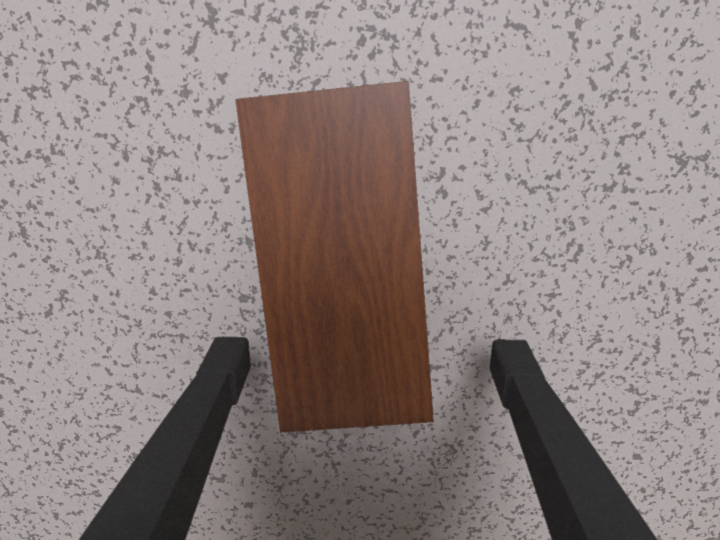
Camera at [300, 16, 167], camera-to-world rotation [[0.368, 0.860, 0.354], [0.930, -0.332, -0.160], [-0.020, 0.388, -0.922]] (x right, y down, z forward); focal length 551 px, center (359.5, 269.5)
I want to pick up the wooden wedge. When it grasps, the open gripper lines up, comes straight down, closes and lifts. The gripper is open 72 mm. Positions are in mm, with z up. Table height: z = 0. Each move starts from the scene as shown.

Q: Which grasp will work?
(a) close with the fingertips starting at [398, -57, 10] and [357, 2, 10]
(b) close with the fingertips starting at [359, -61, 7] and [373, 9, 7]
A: (b)

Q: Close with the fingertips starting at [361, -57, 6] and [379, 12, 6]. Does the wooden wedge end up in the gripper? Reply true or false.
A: true

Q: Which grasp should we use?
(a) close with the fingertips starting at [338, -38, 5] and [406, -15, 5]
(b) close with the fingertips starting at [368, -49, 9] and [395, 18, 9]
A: (b)

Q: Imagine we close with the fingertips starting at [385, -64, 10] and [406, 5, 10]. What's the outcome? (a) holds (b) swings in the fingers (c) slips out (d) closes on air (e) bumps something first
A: a

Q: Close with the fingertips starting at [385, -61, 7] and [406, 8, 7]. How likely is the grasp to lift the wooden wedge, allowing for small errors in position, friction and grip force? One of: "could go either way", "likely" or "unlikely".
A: likely

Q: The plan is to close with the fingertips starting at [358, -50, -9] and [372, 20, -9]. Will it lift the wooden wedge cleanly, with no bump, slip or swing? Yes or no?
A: No
